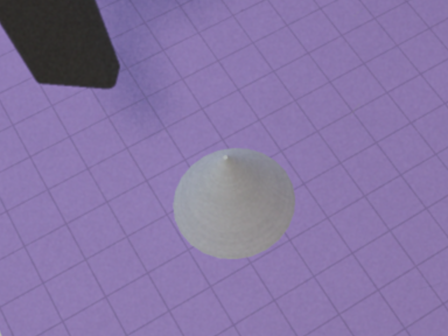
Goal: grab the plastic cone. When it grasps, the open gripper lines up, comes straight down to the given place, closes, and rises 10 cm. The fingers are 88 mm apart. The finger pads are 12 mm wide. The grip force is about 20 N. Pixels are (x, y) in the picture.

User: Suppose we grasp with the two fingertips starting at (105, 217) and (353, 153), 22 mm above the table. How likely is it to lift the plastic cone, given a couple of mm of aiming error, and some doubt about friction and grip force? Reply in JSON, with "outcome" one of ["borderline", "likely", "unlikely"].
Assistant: {"outcome": "borderline"}
